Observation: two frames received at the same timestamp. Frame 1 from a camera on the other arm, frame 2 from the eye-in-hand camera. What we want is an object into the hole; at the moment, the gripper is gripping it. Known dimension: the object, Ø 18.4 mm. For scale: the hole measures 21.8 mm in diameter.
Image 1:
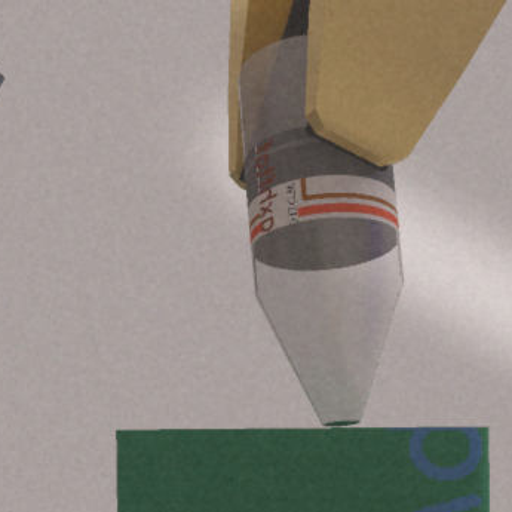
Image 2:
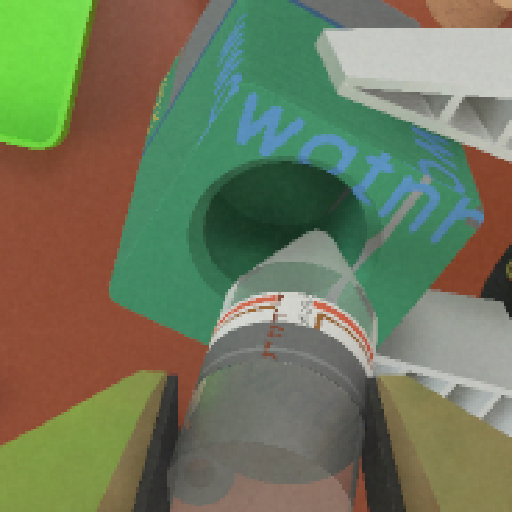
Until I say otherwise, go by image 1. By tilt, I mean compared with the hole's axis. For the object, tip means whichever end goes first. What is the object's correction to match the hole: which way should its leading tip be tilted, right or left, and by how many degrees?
Left, 5 degrees
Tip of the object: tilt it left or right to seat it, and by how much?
Left by 5°
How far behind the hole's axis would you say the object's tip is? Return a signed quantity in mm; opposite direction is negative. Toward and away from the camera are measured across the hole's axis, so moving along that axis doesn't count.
-3.8
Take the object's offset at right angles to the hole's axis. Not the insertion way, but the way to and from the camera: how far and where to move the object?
3.8 mm farther from the camera
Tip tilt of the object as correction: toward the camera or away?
As correction, the tip should be tilted 8° away from the camera.
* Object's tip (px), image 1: (341, 423)
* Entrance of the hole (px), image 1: (327, 428)
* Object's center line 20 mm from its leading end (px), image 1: (327, 264)
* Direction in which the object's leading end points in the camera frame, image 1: [0.09, 0.99, -0.12]
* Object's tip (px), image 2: (317, 244)
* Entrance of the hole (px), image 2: (285, 240)
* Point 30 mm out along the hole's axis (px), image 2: (285, 399)
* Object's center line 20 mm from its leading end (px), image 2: (294, 343)
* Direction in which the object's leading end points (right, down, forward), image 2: [0.18, -0.47, 0.87]
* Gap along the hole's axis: 0.5 mm
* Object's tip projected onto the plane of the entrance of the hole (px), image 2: (317, 242)
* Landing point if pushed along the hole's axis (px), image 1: (341, 427)
